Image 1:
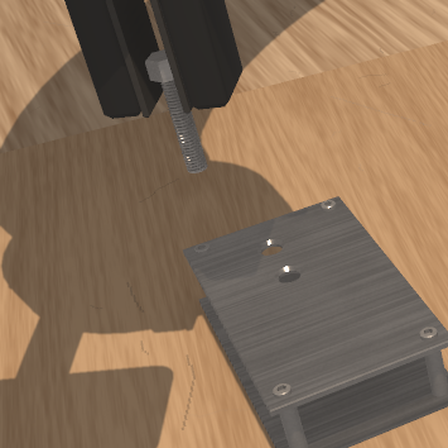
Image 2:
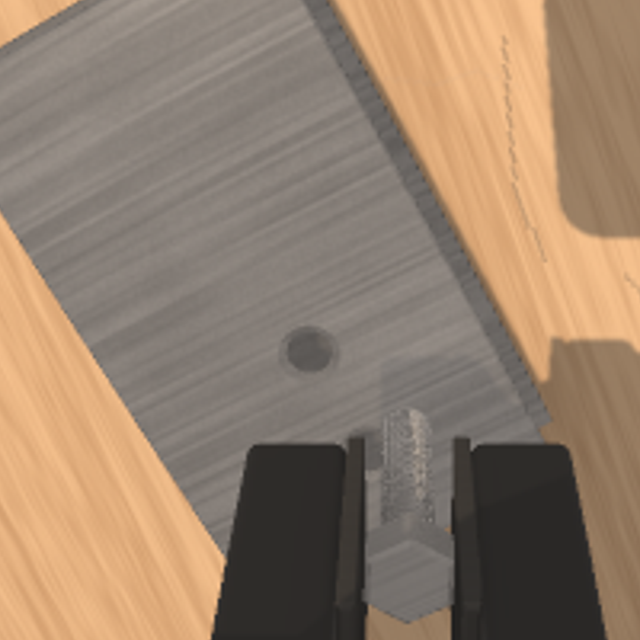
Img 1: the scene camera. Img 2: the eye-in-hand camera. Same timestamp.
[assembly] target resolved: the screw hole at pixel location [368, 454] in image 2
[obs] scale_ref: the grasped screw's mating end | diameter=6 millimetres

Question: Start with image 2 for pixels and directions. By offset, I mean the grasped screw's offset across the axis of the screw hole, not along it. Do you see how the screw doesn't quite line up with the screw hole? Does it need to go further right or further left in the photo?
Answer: It needs to go further left.
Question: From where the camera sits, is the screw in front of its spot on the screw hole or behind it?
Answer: in front
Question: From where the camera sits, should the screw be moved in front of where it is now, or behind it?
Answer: behind
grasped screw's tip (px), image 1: (197, 168)
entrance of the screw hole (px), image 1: (270, 247)
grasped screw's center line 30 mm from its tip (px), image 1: (168, 71)
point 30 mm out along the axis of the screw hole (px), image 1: (248, 165)
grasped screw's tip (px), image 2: (406, 427)
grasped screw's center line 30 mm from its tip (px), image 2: (408, 560)
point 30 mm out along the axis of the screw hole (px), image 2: (363, 552)
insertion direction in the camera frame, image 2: [0.00, -0.50, 0.86]
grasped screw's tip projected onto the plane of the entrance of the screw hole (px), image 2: (407, 296)
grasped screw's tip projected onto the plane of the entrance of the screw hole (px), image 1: (236, 295)
